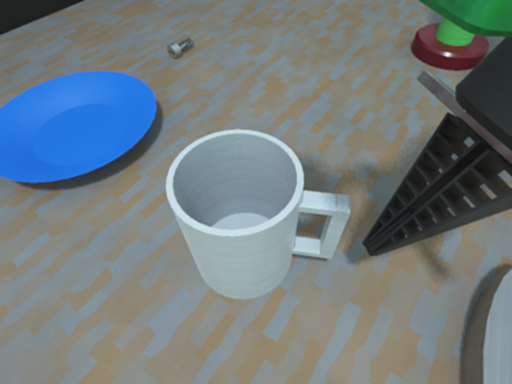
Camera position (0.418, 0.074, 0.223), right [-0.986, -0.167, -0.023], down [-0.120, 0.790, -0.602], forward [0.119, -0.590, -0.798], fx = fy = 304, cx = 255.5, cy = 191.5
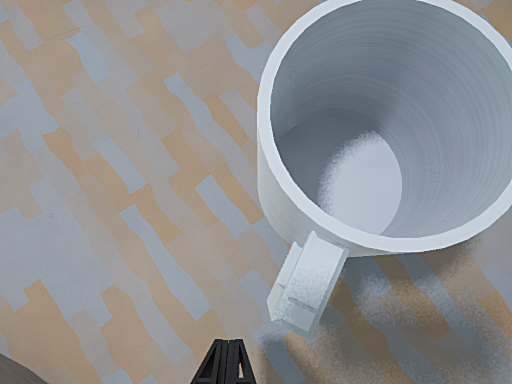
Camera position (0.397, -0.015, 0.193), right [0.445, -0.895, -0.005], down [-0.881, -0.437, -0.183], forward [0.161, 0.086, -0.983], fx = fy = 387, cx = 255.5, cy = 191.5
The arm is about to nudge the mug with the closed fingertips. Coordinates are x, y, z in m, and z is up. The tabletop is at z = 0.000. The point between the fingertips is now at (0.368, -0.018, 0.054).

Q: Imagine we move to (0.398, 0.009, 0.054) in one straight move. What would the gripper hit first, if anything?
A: Nothing

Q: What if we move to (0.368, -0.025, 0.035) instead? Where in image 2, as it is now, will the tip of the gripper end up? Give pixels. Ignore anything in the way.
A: (249, 345)

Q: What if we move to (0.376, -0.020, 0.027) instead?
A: (247, 317)

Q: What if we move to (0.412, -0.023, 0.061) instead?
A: (299, 235)

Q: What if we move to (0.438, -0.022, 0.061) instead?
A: (329, 167)

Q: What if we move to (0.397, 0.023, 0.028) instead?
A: (179, 224)
